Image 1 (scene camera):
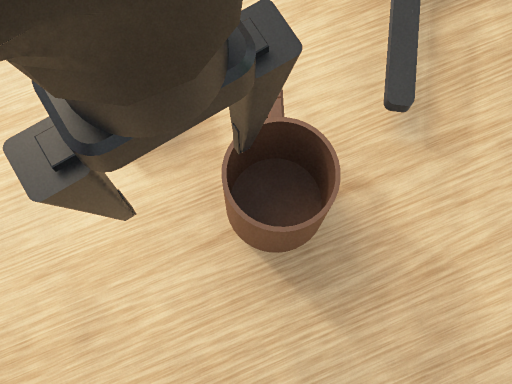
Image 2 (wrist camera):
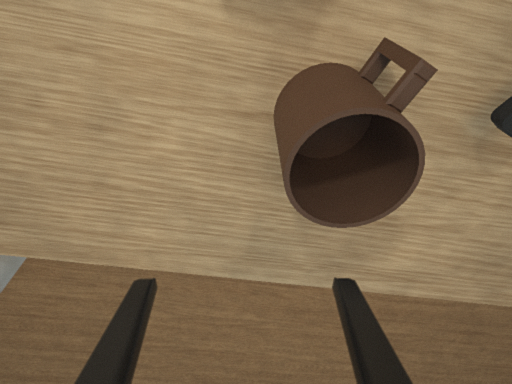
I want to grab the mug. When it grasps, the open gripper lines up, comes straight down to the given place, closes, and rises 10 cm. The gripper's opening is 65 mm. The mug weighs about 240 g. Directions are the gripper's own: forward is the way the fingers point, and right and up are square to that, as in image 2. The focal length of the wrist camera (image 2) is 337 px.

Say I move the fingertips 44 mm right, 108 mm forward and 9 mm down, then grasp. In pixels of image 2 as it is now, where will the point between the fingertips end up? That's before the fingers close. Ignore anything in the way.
(313, 161)

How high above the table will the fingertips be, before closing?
70 mm

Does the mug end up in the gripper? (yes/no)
yes

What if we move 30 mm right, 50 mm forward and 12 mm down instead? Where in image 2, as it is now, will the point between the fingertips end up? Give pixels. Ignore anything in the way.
(304, 220)

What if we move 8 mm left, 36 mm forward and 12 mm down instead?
(229, 238)

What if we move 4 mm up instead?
(245, 274)

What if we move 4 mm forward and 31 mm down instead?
(245, 321)

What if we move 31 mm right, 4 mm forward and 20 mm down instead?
(320, 305)

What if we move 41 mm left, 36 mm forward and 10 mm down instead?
(159, 236)

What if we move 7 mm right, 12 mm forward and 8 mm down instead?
(262, 272)

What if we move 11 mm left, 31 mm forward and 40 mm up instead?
(216, 147)
